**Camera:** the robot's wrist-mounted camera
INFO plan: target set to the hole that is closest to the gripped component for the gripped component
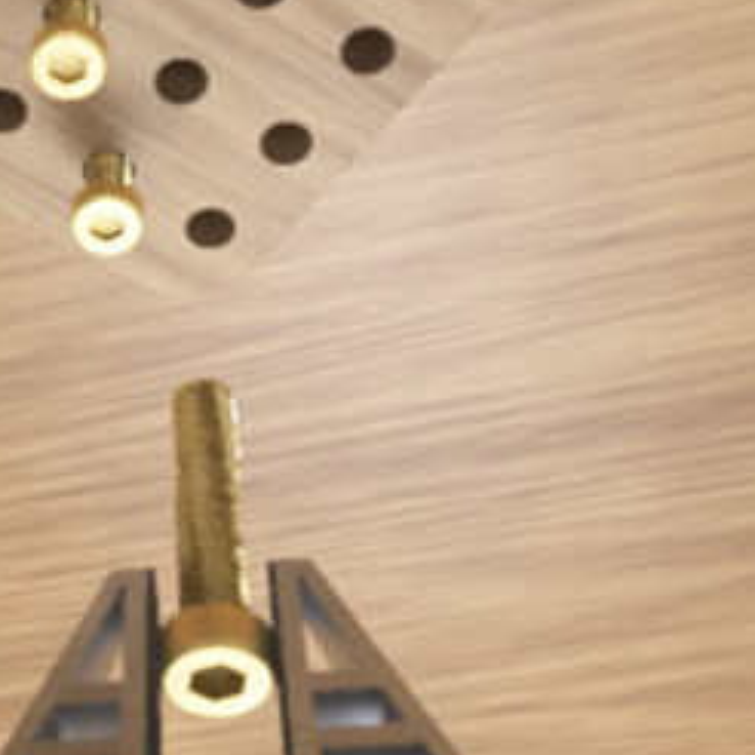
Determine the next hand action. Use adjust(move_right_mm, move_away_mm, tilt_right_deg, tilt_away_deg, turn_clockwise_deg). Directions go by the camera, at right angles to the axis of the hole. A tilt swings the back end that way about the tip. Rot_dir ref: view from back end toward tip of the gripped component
adjust(-0.5, 0.2, 0, 0, 0)
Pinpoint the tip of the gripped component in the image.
(202, 399)
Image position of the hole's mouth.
(181, 81)
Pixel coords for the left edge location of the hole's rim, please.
(153, 83)
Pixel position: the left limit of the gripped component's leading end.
(172, 400)
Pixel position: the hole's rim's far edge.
(182, 105)
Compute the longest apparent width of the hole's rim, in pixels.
55 px
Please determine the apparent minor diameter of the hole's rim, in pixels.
47 px
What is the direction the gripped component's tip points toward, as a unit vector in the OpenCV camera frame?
[0.03, -0.58, 0.82]
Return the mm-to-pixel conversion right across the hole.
7.9
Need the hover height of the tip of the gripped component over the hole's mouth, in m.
0.0593 m
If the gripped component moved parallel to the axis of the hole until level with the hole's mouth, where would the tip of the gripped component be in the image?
(185, 80)
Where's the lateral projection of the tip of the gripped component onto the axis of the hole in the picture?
(197, 400)
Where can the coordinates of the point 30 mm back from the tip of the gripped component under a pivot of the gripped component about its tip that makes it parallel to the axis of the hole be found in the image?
(216, 656)
